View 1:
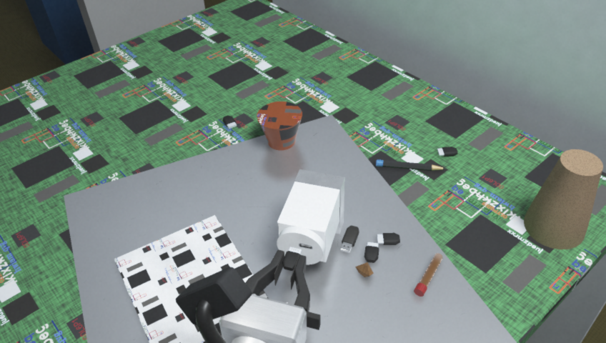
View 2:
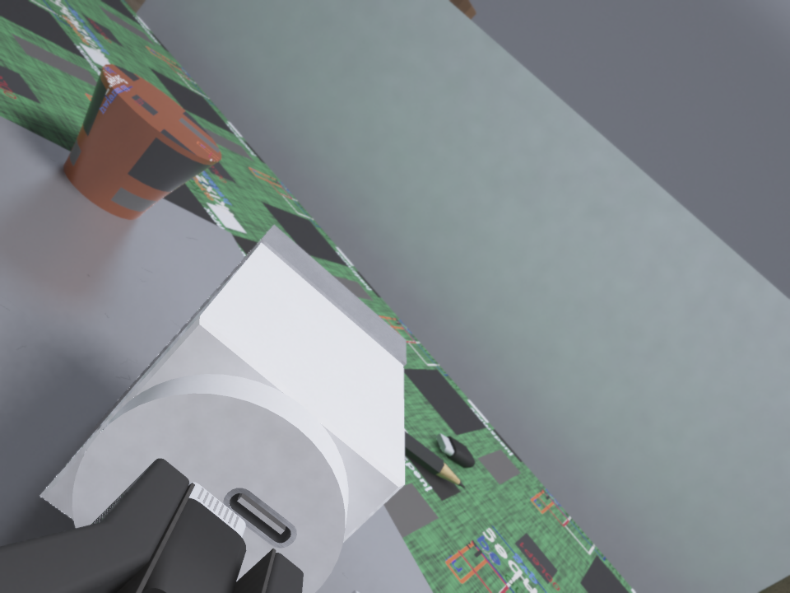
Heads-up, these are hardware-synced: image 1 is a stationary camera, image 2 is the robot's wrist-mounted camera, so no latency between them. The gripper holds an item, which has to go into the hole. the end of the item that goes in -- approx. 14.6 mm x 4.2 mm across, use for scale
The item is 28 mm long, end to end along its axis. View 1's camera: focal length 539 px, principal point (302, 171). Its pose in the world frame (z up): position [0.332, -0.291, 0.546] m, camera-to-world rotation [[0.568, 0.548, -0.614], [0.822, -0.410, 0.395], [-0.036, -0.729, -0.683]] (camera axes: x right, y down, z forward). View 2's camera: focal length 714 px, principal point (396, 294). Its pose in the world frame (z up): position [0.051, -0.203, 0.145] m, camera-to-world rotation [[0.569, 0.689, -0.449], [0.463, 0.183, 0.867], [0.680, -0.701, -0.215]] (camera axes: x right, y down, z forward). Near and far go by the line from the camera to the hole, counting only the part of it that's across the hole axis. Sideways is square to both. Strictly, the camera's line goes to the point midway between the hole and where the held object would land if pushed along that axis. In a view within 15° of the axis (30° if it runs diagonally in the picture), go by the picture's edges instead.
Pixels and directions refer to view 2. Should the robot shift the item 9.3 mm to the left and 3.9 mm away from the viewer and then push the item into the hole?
No. That move goes the wrong way. Move the item 9.3 mm to the right and 3.9 mm away from the viewer. Then slide it straight in.

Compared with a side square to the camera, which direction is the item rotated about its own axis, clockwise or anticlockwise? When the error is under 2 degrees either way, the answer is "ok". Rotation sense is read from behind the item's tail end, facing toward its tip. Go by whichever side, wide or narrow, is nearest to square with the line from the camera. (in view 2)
Clockwise

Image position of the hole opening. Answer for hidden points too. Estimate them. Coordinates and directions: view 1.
(305, 246)

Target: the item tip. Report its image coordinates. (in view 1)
(295, 249)

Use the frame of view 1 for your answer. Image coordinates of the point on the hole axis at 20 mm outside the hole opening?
(300, 259)

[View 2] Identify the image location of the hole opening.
(260, 518)

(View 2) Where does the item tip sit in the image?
(214, 508)

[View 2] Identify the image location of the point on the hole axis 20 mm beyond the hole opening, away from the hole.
(239, 584)

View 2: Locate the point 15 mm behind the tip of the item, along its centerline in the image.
(192, 558)

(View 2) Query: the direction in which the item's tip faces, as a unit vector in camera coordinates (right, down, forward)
[0.00, -0.29, 0.96]

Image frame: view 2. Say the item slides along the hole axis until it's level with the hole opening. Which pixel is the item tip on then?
(222, 488)

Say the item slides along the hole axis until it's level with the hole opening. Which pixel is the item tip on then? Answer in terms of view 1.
(297, 244)
